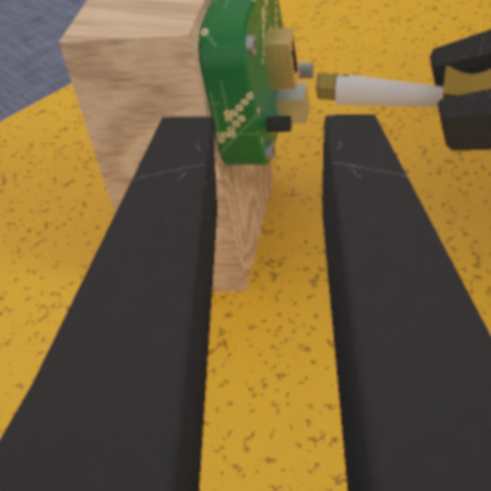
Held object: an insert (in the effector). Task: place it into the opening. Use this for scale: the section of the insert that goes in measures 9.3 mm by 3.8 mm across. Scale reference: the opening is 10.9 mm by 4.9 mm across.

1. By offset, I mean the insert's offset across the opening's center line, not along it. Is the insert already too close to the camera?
No
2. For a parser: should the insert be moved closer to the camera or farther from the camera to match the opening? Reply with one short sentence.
It should be moved closer to the camera.
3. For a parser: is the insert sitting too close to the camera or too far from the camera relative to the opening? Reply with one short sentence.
It is too far from the camera.
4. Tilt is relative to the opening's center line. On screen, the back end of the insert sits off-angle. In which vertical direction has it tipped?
Down
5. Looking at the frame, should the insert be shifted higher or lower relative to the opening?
Higher
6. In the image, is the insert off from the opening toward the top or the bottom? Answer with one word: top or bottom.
bottom
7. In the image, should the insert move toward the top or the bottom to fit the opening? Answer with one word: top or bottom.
top
